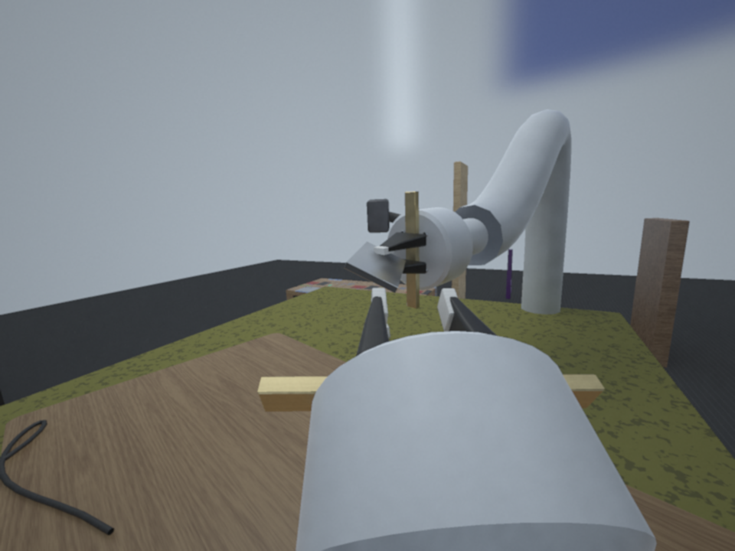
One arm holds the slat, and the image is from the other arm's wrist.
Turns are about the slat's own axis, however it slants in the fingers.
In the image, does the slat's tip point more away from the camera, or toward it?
toward
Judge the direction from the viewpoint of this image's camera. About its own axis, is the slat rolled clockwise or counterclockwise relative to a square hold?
clockwise
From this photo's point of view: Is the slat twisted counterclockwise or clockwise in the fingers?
clockwise
